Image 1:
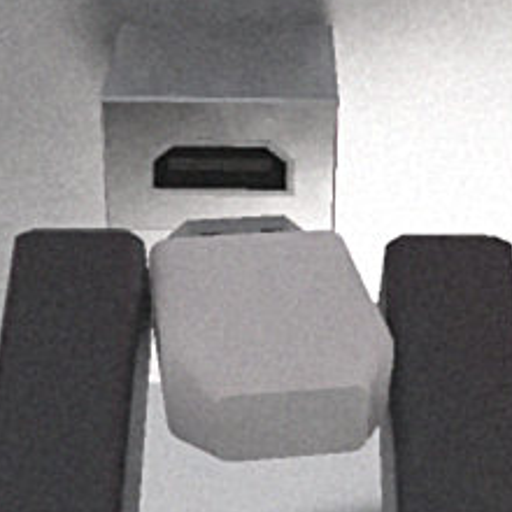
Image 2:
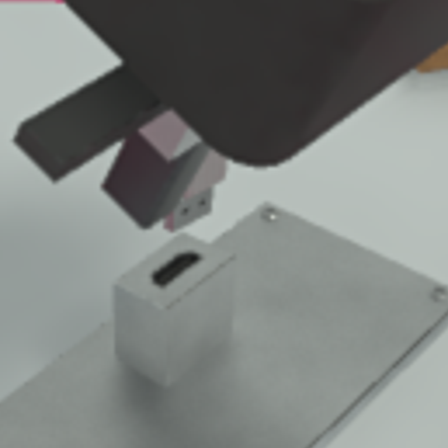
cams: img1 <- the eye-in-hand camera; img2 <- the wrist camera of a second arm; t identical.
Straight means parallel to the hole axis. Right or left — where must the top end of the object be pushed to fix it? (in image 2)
It must be pushed to the left.
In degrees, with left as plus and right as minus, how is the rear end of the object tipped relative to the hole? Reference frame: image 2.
-4°
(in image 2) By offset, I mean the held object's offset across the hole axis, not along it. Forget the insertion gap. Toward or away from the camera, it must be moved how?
Toward the camera
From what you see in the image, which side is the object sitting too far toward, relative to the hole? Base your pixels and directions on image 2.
The right
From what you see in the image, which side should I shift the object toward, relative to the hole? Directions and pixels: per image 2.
The left
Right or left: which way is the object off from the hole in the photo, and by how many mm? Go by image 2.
Right, 2 mm
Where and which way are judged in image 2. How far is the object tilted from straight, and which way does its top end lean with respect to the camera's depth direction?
9 degrees, top end away from the camera
